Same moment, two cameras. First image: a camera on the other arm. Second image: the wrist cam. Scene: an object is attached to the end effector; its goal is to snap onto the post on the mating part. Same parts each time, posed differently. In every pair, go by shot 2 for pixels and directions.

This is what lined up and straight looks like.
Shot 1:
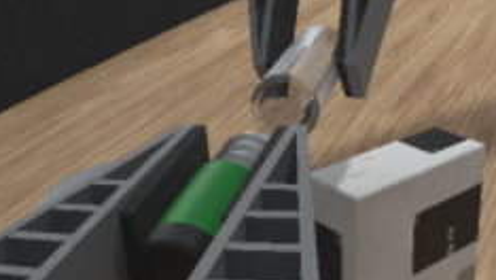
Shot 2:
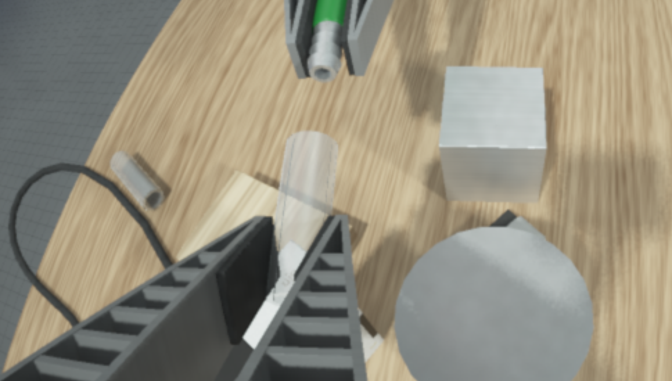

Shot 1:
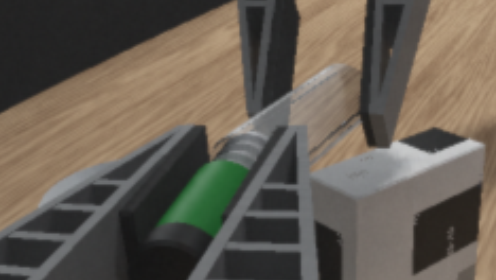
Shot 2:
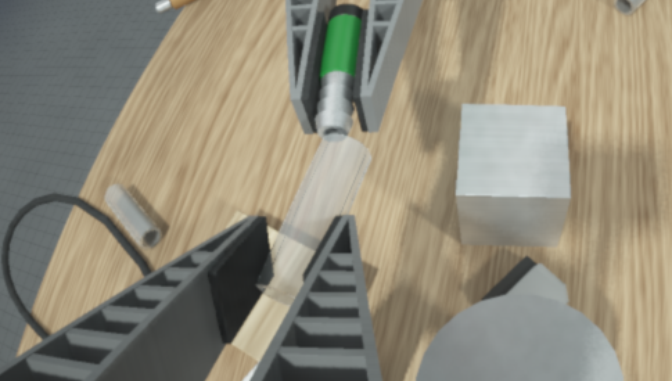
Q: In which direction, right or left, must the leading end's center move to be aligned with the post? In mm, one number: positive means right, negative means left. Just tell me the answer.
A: -4

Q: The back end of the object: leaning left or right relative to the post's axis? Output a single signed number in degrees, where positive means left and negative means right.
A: +17

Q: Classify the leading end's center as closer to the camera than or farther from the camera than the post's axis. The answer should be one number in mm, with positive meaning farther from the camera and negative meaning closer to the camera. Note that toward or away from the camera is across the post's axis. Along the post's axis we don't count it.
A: +4

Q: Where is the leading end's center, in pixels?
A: (346, 149)
